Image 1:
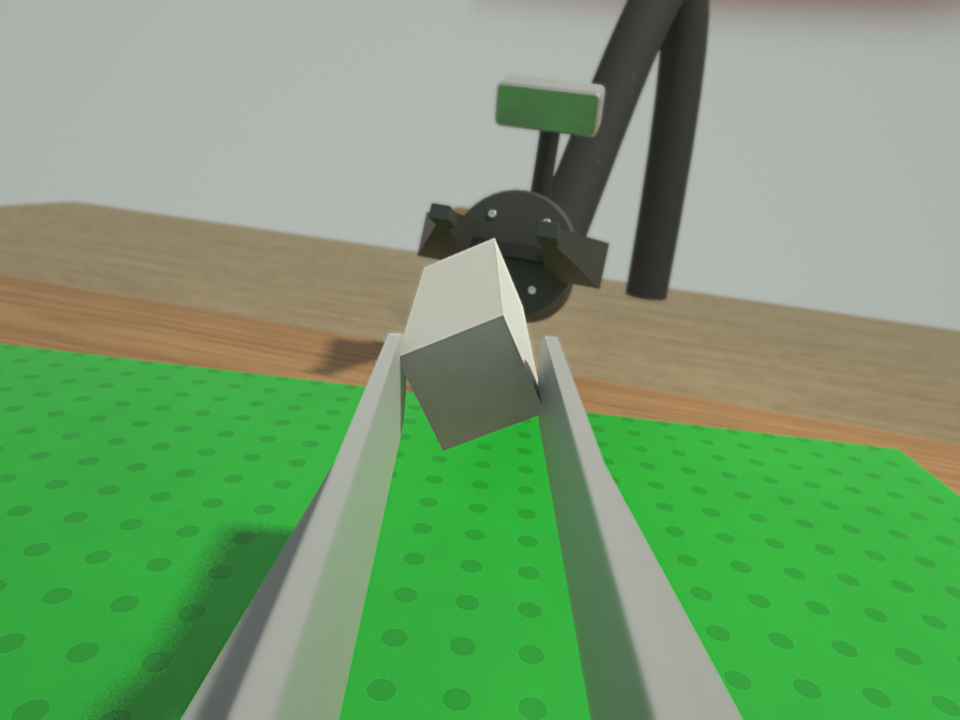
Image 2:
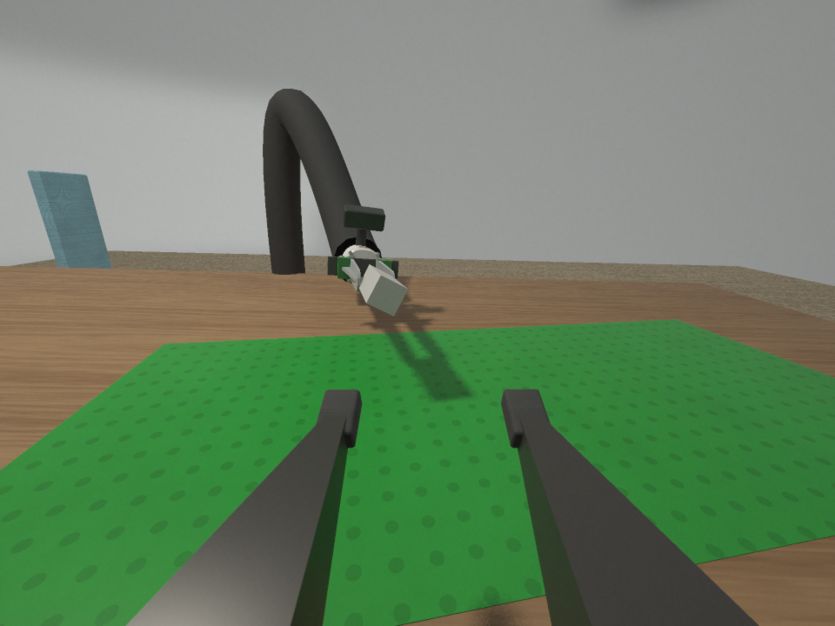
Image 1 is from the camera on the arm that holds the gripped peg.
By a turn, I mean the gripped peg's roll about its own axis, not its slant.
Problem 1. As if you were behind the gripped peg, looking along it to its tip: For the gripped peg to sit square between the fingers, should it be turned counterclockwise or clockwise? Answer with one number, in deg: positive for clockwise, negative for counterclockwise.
24
